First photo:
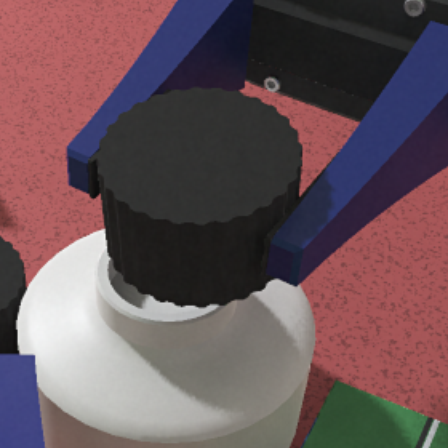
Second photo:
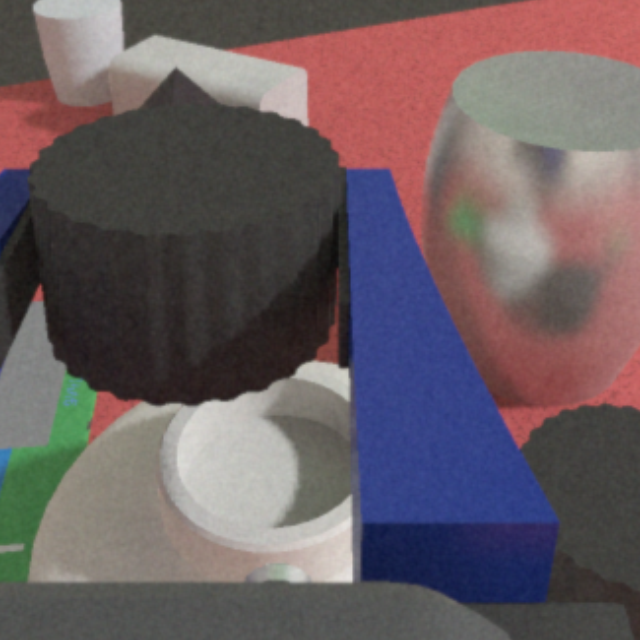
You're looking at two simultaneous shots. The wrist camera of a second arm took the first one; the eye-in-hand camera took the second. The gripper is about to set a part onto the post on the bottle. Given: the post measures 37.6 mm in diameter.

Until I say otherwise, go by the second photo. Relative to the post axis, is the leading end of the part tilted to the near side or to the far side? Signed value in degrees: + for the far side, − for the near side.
-5

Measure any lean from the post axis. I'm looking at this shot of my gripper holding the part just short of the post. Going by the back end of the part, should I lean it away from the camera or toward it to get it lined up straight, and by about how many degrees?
Toward the camera, 5°

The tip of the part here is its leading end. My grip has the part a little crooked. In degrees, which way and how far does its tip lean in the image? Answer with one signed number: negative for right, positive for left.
2°

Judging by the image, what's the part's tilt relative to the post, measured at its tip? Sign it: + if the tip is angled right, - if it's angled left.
-2°

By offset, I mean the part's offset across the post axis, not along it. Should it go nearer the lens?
Yes

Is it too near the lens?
No

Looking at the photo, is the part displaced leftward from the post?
Yes

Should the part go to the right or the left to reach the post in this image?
The right
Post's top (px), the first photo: [166, 269]
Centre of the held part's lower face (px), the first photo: [199, 236]
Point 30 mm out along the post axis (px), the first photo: [170, 179]
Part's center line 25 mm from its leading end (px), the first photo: [198, 154]
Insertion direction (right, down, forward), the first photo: [0.03, 0.67, 0.74]
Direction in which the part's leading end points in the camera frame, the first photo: [0.10, 0.63, 0.77]
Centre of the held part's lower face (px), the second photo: [194, 311]
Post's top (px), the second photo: [274, 445]
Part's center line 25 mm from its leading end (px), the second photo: [187, 164]
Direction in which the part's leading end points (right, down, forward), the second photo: [-0.02, 0.92, 0.40]
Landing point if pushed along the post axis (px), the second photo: [204, 418]
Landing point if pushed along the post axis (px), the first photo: [194, 302]
